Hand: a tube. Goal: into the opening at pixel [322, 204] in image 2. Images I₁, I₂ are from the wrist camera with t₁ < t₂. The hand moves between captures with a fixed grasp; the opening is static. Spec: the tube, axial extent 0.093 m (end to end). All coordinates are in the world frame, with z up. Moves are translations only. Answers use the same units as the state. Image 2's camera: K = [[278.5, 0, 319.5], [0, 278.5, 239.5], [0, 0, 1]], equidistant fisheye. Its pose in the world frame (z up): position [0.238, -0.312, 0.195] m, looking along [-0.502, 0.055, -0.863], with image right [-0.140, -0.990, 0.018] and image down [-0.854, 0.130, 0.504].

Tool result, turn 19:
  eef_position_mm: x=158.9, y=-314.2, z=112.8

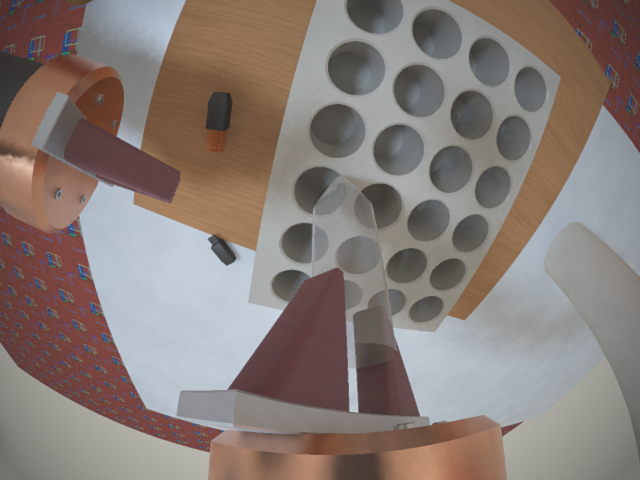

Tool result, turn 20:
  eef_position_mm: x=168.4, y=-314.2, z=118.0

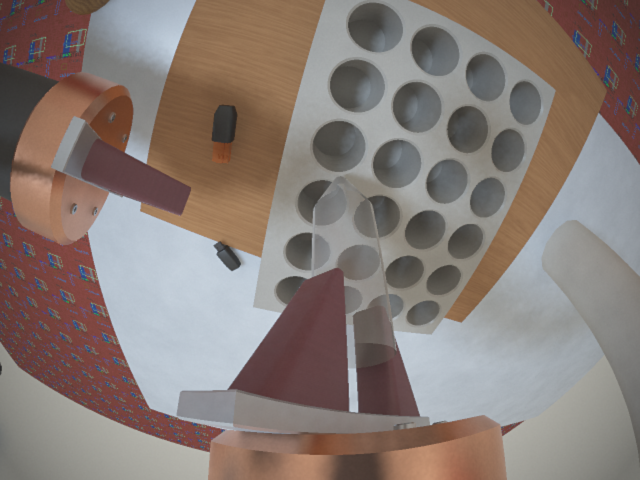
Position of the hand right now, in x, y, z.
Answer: x=168.4, y=-314.2, z=118.0
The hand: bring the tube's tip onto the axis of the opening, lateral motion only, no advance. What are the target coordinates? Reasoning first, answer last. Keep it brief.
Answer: Now at x=168.4, y=-314.2, z=118.0
Move by x=-15.9, y=11.7, z=0.0
x: 168.4 - 15.9 = 152.5
y: -314.2 + 11.7 = -302.5
z: 118.0 + 0.0 = 118.0
Answer: x=152.5, y=-302.5, z=118.0
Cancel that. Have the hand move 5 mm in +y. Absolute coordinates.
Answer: x=168.4, y=-309.2, z=118.0
